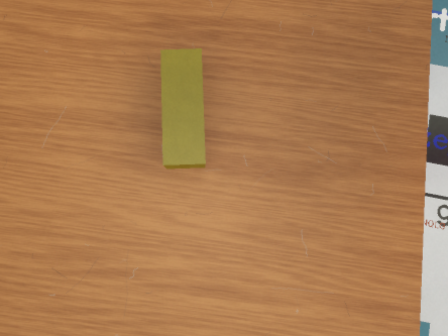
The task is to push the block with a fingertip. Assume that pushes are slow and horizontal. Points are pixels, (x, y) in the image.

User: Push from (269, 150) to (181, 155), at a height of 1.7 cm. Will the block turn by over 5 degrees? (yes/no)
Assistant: yes
